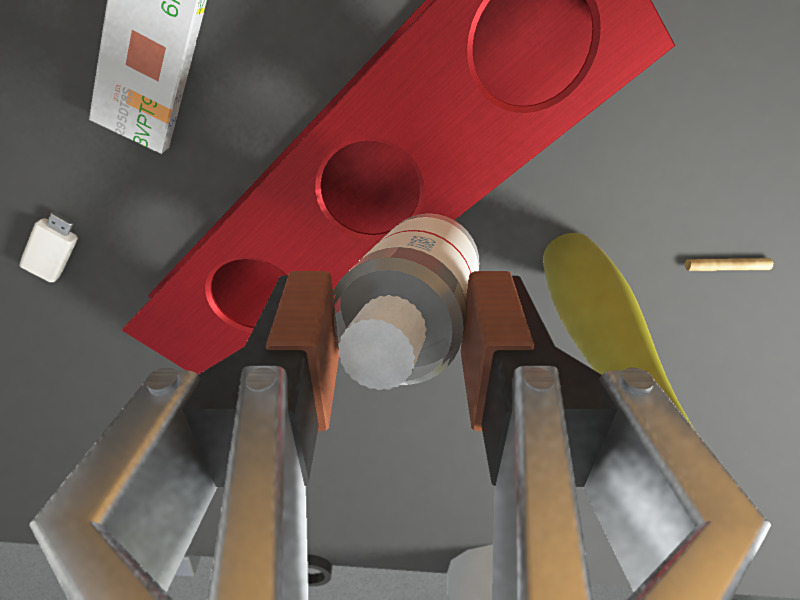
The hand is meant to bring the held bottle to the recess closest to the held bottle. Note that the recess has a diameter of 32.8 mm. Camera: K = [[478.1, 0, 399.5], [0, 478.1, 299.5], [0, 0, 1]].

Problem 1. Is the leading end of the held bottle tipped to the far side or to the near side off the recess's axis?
far side
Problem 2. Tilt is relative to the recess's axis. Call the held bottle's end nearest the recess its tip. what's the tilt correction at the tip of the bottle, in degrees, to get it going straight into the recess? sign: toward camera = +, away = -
+14°
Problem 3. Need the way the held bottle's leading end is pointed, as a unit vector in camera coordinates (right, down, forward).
[0.22, -0.36, 0.91]
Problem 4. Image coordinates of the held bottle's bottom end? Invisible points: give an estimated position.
(430, 260)
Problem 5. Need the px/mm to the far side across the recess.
2.9
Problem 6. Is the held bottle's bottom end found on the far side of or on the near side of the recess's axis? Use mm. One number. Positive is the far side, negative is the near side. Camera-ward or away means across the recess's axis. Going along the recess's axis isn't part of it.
9.7
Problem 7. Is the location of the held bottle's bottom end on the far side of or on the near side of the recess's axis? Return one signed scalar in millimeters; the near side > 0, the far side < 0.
-9.7
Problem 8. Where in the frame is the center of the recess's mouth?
(370, 192)
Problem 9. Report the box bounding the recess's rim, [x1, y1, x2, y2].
[320, 142, 419, 236]
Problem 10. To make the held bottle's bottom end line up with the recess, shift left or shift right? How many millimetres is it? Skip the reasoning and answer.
left, 19.8 mm
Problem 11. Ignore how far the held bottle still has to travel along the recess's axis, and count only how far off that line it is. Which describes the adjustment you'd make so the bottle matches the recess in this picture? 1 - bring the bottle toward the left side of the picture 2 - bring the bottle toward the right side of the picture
1
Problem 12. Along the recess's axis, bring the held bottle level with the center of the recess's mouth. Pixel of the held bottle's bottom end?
(428, 221)
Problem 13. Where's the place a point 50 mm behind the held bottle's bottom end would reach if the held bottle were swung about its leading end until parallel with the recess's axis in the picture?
(438, 382)
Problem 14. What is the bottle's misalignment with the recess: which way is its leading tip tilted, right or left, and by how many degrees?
Right, 12 degrees
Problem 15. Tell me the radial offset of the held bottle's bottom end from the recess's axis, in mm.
22.1 mm
